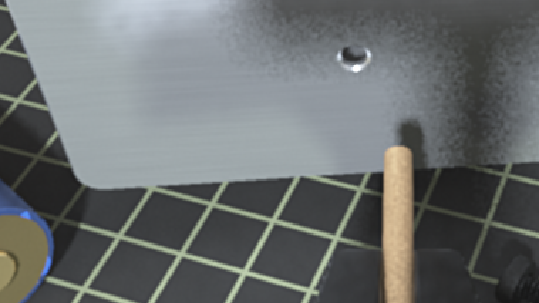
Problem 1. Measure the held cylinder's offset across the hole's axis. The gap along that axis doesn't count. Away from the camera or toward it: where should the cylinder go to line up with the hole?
Away from it
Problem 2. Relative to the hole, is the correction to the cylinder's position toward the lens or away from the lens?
Away from the lens
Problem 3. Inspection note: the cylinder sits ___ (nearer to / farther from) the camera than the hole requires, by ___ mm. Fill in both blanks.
Nearer to, 2.1 mm
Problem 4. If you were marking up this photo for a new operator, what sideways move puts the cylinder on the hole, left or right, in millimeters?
Left, 5.4 mm
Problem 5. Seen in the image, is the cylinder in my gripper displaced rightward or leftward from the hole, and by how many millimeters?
Rightward, 5.4 mm
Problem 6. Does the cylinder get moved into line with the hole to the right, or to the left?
left
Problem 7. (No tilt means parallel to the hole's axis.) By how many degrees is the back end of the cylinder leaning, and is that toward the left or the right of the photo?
5°, toward the left.
